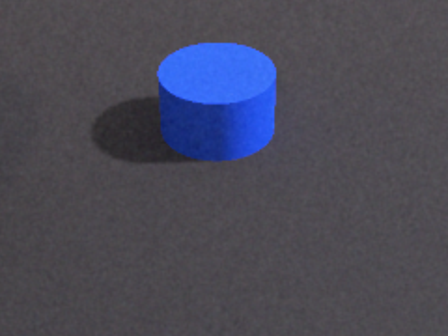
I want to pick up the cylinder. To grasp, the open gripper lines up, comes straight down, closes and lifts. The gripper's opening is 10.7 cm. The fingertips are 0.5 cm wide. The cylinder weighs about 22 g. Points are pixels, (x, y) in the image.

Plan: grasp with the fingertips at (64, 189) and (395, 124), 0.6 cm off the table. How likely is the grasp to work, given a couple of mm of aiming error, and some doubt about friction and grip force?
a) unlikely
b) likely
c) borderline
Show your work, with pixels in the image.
Way in: clear.
Between the pads: nothing. They close 0.3 cm to the side of it.
Answer: a
